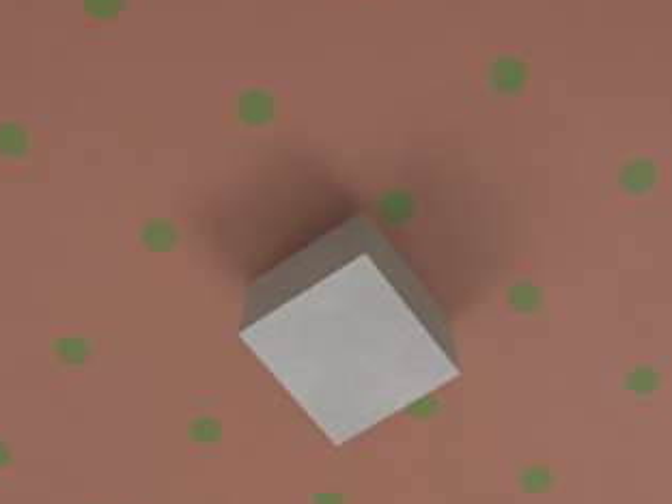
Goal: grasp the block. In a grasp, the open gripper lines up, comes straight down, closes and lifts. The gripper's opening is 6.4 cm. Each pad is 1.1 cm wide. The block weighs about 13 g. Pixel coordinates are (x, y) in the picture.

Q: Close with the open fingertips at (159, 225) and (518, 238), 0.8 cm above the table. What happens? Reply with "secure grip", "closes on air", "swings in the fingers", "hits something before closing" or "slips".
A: slips
